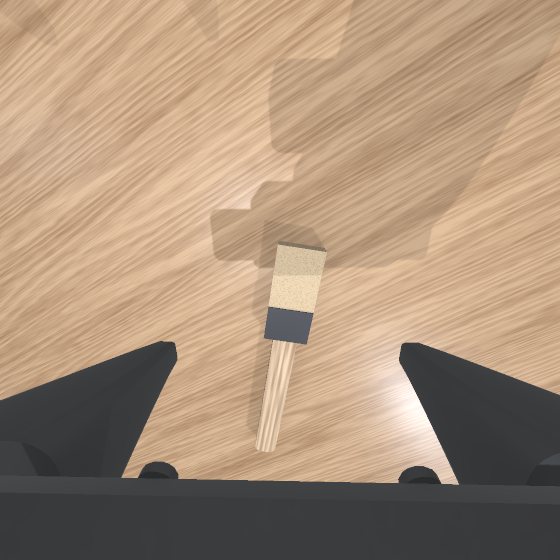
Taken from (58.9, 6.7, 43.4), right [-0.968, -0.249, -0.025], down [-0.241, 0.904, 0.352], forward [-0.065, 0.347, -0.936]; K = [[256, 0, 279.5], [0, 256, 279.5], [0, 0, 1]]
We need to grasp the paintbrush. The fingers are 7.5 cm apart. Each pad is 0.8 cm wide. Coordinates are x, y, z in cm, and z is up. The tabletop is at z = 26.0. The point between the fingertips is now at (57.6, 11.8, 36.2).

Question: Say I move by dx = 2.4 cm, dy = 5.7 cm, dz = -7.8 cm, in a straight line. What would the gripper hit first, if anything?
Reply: Nothing

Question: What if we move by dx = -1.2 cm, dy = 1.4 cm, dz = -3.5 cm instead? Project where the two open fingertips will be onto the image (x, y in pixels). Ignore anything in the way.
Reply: (226, 336) and (380, 337)

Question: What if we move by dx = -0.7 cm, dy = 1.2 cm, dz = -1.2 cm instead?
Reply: (203, 360) and (393, 361)
